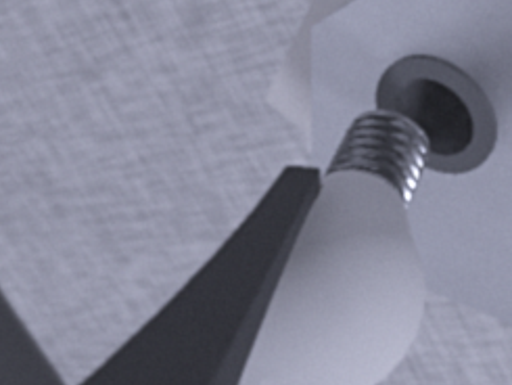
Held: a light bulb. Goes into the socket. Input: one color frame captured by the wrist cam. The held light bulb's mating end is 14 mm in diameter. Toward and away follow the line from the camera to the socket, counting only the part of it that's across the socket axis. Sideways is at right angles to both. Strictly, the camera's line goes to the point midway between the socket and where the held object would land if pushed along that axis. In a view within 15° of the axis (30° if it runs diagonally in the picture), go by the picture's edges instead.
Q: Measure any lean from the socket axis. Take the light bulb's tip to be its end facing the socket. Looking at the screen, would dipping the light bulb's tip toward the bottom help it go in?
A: Yes
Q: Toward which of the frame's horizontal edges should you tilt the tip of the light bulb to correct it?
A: Toward the bottom edge
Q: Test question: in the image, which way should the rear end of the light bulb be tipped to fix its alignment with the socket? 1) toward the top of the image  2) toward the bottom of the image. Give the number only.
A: 1
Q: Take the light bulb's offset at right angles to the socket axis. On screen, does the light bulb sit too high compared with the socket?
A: Yes
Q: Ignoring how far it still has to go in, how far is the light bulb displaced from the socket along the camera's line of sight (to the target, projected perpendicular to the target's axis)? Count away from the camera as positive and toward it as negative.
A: +3.0 mm
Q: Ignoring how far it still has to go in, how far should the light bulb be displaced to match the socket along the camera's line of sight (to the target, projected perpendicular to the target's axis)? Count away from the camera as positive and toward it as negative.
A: -3.0 mm
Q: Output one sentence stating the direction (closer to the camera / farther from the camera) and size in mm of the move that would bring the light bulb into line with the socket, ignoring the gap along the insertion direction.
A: Move it 3.0 mm closer to the camera.
